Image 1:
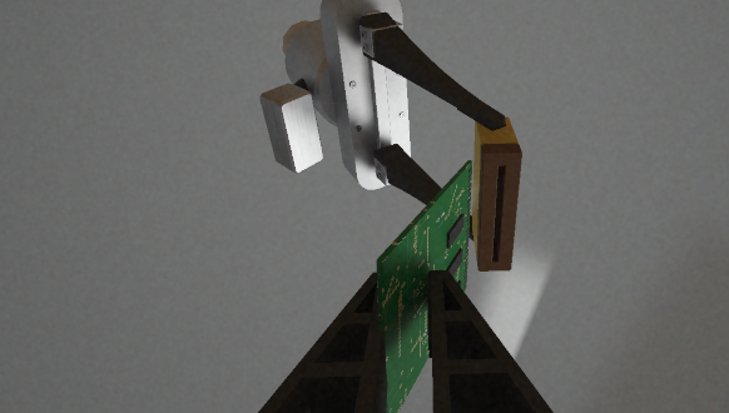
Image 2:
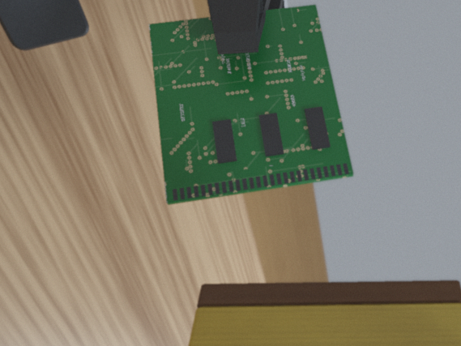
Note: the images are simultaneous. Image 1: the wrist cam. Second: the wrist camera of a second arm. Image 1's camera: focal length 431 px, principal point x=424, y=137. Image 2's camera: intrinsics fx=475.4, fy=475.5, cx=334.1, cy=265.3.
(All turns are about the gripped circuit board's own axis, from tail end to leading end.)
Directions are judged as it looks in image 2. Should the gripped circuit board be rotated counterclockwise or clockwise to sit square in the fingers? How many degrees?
Clockwise, 2.4°
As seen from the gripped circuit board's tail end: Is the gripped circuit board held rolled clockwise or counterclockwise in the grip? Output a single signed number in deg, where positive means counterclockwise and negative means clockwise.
-2.4
